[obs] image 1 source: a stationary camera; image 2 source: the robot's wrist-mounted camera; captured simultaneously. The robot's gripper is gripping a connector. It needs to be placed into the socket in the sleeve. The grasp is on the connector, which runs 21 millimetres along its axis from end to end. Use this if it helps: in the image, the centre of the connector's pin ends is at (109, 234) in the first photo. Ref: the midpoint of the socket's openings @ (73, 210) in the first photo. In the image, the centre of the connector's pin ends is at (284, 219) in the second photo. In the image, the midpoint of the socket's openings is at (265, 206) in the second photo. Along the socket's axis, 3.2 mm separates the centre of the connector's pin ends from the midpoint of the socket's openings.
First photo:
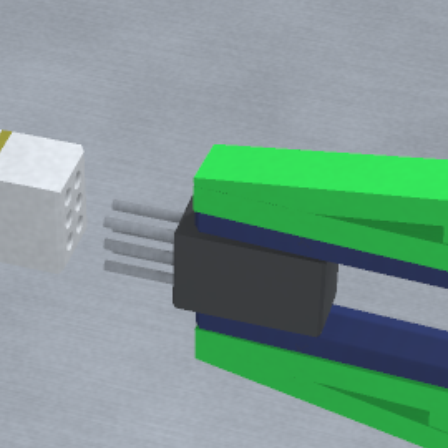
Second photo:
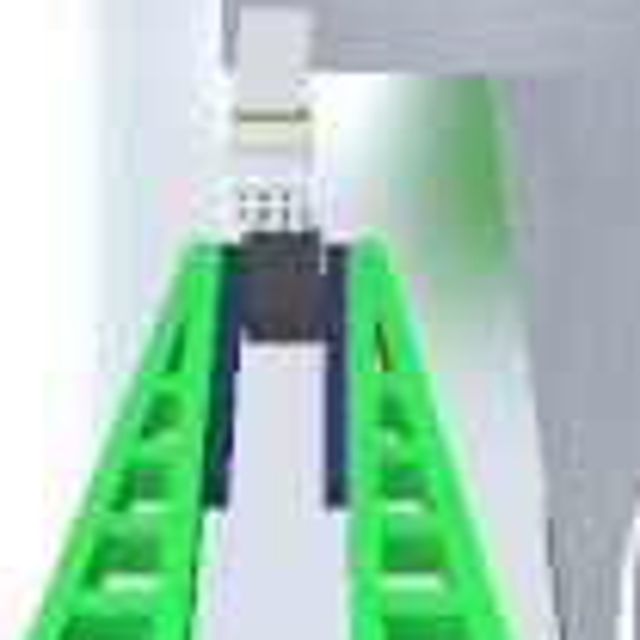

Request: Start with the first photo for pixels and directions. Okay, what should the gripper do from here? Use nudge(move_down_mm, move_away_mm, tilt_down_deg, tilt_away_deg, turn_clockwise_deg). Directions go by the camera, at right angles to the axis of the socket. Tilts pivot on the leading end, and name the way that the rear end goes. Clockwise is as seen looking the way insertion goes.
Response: nudge(-1.5, -1.6, 0, -2, 0)
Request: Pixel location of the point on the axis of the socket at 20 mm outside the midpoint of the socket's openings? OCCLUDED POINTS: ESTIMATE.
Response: (288, 253)
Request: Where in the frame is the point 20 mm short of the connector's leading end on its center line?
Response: (324, 278)
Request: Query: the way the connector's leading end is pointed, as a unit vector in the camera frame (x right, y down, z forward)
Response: [-0.95, -0.21, 0.23]
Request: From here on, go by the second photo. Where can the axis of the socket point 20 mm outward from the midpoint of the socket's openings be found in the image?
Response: (259, 307)
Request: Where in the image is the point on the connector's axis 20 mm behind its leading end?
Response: (284, 319)
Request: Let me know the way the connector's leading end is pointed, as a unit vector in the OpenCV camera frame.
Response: [-0.03, -0.53, 0.85]
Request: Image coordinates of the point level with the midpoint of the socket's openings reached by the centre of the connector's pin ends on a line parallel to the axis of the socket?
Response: (284, 204)
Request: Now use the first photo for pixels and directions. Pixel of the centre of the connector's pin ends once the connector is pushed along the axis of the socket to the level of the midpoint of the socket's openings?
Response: (75, 228)
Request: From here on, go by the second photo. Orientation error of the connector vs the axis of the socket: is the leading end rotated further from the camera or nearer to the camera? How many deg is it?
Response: further, 2°
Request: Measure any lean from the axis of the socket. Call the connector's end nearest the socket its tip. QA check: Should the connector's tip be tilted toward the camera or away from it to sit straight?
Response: The tip should be tilted 2° toward the camera.
